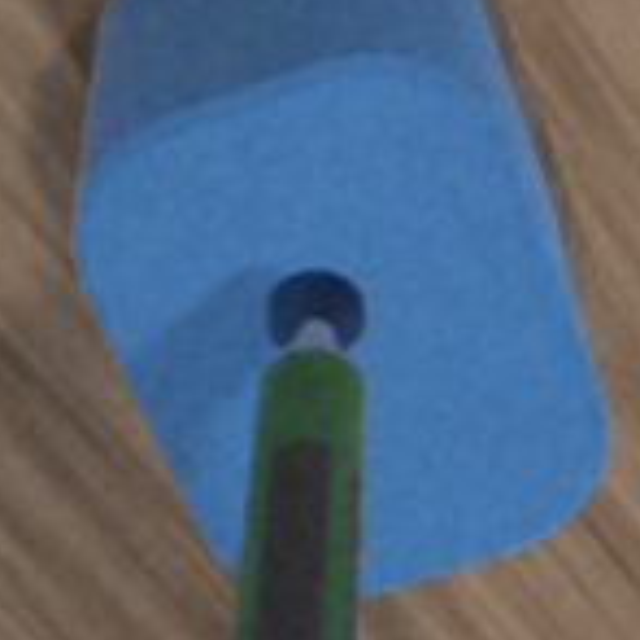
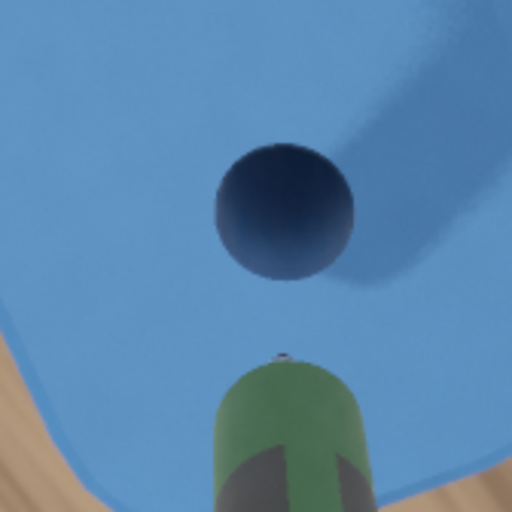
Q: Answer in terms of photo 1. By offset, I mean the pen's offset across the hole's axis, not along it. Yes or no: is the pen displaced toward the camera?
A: Yes
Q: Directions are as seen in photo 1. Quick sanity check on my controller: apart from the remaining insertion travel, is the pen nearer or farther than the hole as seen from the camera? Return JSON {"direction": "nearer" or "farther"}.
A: {"direction": "nearer"}
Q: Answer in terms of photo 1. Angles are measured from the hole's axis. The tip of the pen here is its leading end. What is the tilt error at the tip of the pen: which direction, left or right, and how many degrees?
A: Right, 4°
